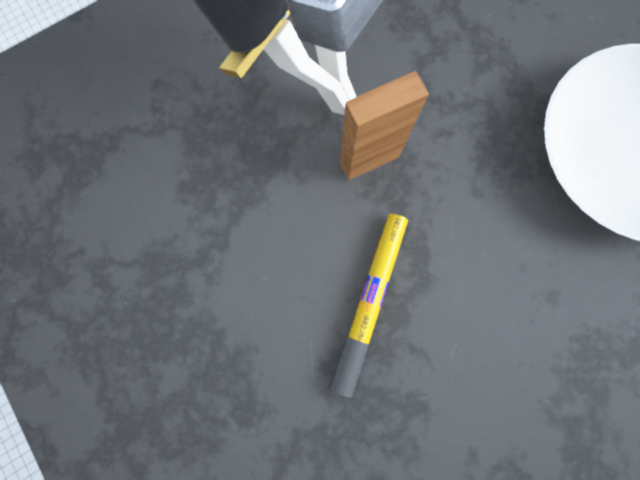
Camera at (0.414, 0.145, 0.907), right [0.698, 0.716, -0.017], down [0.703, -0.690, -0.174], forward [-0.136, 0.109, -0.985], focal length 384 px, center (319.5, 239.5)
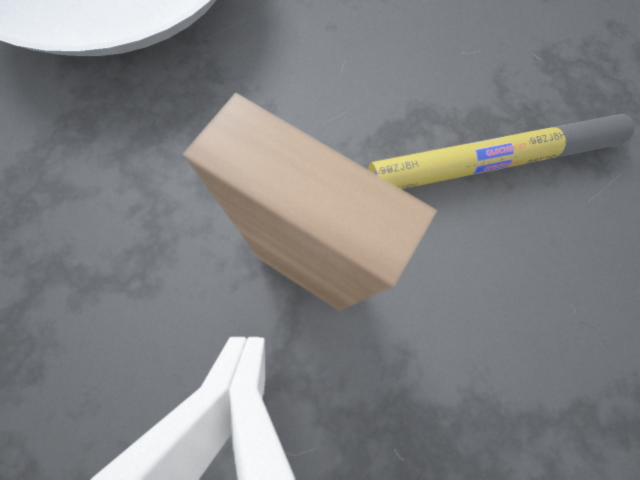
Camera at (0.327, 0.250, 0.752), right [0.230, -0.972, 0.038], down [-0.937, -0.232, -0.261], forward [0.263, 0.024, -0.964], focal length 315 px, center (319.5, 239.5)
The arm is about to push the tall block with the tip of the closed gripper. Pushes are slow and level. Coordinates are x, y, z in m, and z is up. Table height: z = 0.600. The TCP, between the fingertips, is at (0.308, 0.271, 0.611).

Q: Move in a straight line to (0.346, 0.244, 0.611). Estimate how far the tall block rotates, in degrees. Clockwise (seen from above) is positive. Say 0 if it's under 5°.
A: -36

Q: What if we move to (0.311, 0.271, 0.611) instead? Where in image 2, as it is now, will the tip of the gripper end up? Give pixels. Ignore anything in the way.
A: (249, 352)

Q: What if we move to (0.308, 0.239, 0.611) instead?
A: (322, 377)

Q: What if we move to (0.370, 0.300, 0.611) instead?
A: (226, 208)
